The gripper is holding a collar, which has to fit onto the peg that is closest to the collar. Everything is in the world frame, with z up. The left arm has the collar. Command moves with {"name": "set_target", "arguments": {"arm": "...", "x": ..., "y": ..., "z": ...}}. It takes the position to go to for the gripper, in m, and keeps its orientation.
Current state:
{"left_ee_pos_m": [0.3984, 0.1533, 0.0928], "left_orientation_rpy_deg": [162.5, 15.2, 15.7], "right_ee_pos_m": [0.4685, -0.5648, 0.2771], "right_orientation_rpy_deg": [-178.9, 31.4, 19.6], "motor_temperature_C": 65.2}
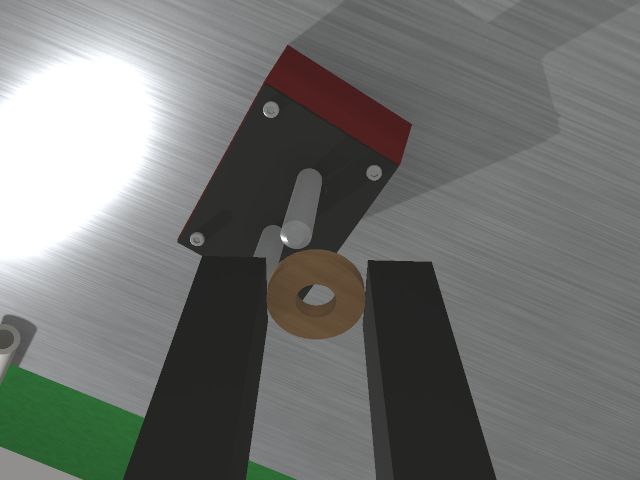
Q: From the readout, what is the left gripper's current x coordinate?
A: 0.3984 m
